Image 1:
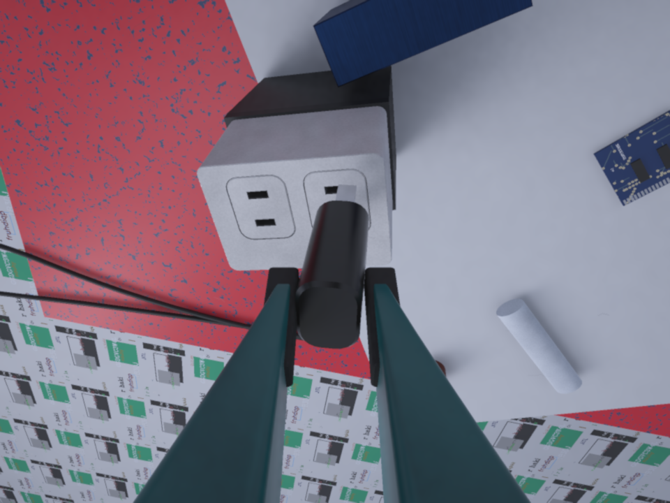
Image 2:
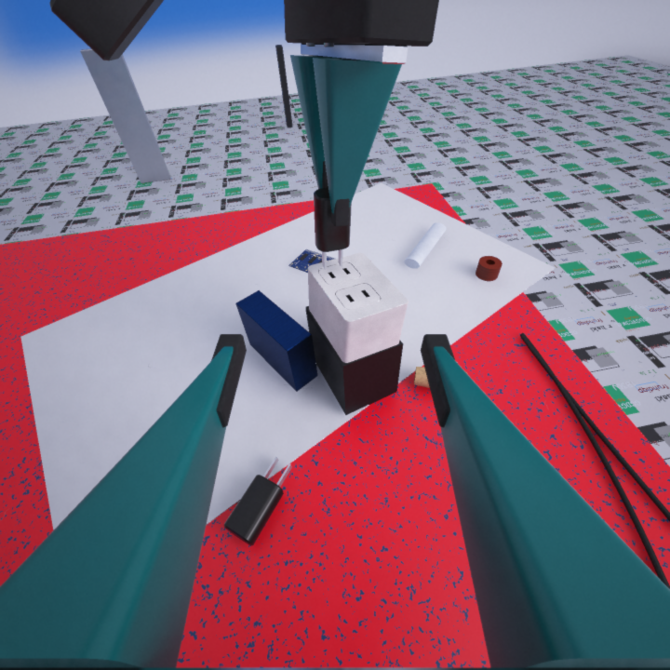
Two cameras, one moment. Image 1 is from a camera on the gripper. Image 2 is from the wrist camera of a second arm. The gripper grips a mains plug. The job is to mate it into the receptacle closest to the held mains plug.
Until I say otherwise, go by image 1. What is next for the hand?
Twist the mains plug 8 degrees counterclockwise, as seen from its tail end. Shift the mains plug 0.0032 m left and 0.0049 m farther from the camera. Then push it straight in.
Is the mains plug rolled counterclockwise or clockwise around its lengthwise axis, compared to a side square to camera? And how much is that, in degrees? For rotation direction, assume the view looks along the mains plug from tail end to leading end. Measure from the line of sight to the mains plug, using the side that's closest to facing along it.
7 degrees counterclockwise
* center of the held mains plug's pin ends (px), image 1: [347, 201]
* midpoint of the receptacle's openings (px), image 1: [337, 204]
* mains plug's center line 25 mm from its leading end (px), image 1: [340, 242]
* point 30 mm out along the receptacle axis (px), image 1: [328, 254]
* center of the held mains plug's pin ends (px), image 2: [332, 266]
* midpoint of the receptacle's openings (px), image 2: [339, 273]
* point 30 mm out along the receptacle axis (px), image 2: [340, 238]
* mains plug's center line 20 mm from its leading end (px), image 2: [332, 243]
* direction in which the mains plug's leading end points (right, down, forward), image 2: [-0.01, 0.71, 0.70]
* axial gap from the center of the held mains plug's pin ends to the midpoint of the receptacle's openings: 0.0048 m
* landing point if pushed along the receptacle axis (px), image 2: [332, 271]
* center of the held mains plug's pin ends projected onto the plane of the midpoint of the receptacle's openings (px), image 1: [348, 194]
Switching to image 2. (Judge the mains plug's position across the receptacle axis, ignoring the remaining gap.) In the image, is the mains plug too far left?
Yes
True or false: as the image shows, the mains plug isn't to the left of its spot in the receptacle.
False
